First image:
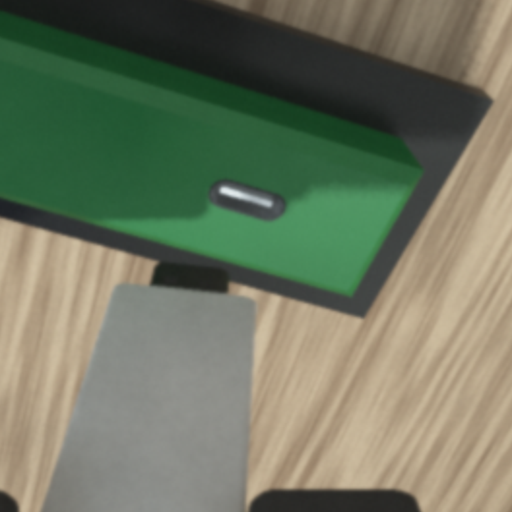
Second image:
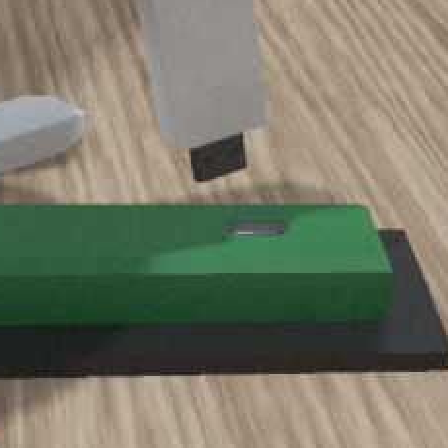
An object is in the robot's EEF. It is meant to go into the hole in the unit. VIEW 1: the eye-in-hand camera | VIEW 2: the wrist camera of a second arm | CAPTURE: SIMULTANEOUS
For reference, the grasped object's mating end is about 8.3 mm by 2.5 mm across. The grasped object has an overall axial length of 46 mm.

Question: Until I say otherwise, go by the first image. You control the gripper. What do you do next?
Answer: Tilt the object's back end 10° right, pivoting on its tip. Turn it 19° clockwise, as seen from its back end. Shift the object 7.7 mm right and 0.8 mm toward the camera. Then guide it straight in.
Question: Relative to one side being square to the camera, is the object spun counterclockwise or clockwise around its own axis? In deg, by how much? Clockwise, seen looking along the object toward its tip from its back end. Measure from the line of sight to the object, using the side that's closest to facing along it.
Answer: counterclockwise, 7°
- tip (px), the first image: [191, 272]
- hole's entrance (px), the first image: [247, 200]
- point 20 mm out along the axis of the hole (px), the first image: [274, 307]
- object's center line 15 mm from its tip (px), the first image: [173, 371]
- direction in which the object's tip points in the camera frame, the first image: [0.18, -0.44, 0.88]
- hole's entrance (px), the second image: [256, 228]
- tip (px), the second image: [220, 173]
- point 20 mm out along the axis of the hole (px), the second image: [264, 104]
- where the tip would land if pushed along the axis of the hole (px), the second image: [217, 242]
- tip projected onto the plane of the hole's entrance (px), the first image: [185, 216]
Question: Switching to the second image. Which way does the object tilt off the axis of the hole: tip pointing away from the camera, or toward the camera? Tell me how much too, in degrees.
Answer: away, 4°
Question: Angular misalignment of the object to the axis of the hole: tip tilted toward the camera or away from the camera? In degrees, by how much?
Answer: away, 4°
